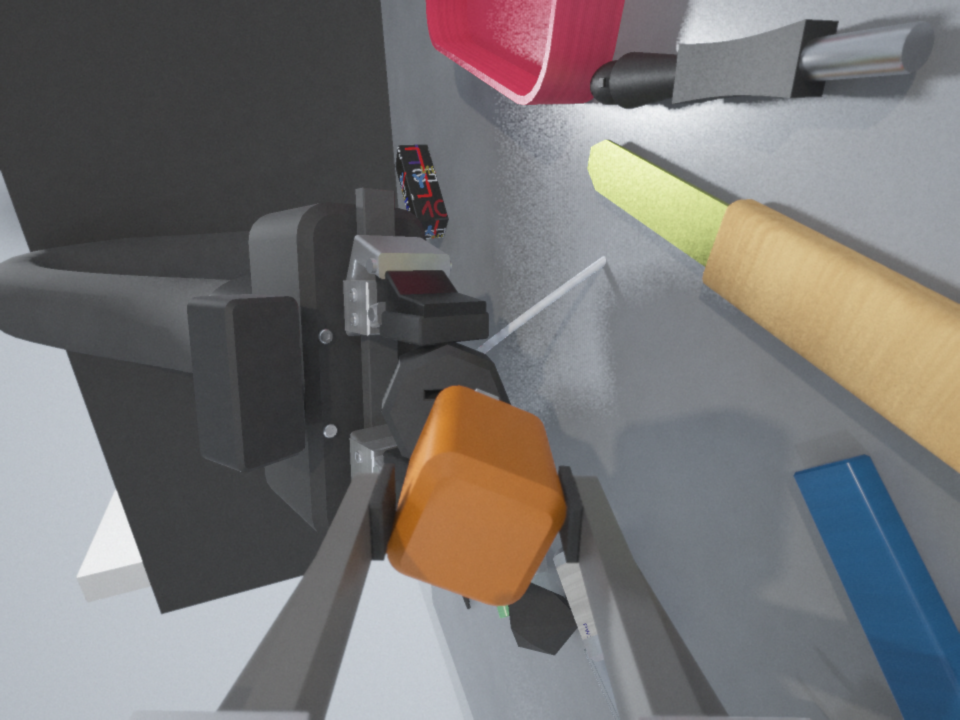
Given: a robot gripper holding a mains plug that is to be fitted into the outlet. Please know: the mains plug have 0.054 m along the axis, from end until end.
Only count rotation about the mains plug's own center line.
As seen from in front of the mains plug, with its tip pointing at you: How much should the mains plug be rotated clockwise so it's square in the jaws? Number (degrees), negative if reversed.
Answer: 22
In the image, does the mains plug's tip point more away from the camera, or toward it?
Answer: Away
